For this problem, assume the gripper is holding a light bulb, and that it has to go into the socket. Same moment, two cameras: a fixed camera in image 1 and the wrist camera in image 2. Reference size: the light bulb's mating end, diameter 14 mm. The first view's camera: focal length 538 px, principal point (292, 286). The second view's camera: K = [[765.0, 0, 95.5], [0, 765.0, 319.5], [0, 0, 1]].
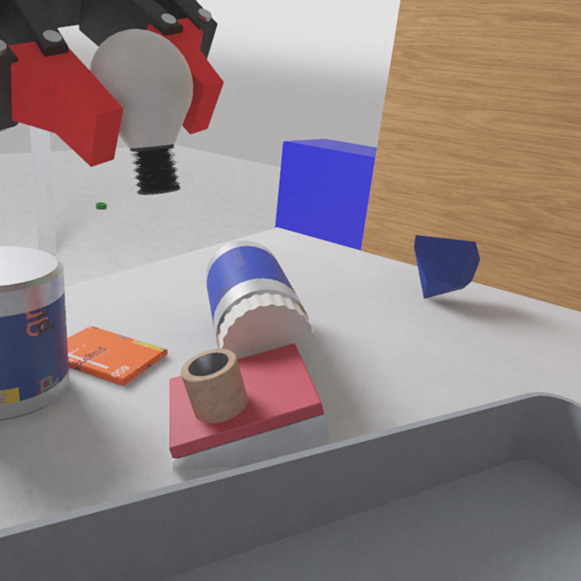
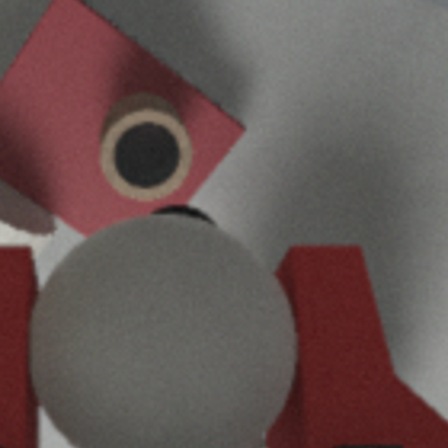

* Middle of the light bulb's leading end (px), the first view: (159, 191)
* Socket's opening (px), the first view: (208, 364)
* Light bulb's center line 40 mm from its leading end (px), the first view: (136, 53)
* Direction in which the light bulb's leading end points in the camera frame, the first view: [0.09, 0.95, 0.31]
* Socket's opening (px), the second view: (146, 156)
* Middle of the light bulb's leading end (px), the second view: (178, 247)
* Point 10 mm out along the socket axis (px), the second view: (149, 167)
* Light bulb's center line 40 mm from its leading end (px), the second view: (153, 386)
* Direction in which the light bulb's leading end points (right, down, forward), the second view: [0.16, -0.44, 0.88]
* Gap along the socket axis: 66.3 mm
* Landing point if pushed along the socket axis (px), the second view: (148, 140)
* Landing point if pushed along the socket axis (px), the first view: (213, 367)
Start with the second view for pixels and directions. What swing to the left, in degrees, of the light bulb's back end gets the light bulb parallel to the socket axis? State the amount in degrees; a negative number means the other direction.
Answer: -9
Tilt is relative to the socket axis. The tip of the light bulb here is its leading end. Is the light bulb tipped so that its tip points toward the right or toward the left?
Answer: Its tip points toward the right.
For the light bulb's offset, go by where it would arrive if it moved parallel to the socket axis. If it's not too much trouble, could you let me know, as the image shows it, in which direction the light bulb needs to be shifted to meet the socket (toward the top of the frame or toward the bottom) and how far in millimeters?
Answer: Toward the bottom of the frame, 3.6 mm
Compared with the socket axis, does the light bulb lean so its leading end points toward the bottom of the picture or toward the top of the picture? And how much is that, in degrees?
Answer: 0°
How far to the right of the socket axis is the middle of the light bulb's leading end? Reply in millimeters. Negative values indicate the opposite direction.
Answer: +0.4
